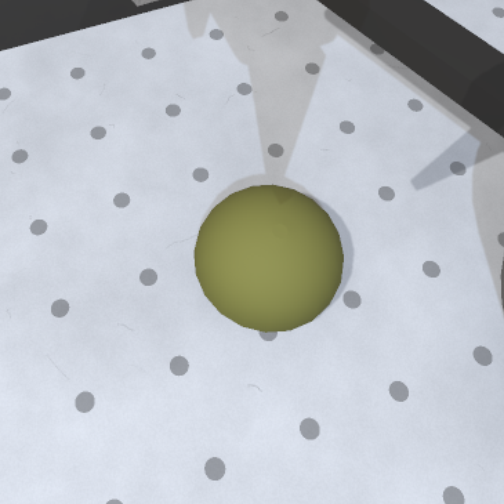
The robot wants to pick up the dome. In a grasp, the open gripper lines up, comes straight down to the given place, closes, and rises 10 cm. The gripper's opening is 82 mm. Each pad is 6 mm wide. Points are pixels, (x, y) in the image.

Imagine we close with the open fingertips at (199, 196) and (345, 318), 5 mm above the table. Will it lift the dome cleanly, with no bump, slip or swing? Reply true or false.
true
